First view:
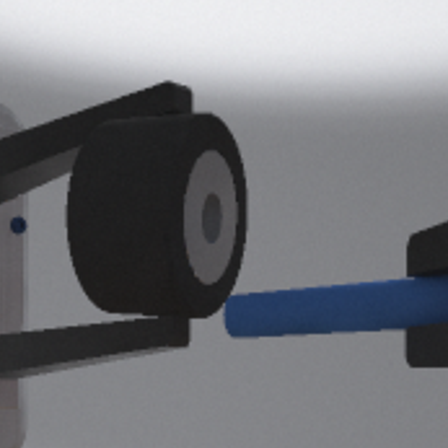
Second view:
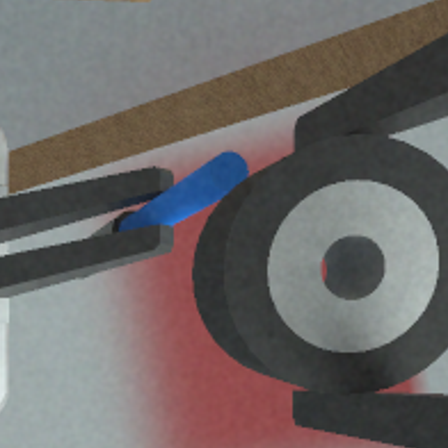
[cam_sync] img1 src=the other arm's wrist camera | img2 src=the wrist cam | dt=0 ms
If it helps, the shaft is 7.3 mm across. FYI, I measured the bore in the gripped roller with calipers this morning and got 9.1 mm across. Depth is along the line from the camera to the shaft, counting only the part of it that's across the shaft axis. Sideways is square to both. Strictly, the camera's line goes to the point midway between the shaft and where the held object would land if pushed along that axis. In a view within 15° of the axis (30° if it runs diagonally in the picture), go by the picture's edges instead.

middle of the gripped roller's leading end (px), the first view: [212, 218]
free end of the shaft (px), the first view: [234, 316]
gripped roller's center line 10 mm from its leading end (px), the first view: [162, 218]
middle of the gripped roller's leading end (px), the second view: [299, 272]
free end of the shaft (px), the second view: [229, 171]
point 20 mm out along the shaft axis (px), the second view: [289, 135]
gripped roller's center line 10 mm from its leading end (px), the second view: [324, 270]
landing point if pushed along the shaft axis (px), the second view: [270, 279]
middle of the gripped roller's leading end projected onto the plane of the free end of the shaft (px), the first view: [259, 210]
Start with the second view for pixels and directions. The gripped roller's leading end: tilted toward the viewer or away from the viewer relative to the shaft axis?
away
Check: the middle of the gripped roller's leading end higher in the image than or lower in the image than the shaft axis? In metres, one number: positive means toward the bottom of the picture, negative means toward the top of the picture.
0.0206
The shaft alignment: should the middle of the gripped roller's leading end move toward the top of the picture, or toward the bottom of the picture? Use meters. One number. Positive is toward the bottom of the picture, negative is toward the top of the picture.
-0.0206
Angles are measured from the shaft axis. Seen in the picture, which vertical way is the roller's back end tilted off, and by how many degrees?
Down, 2°
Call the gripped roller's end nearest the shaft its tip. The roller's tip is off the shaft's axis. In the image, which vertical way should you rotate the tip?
Down
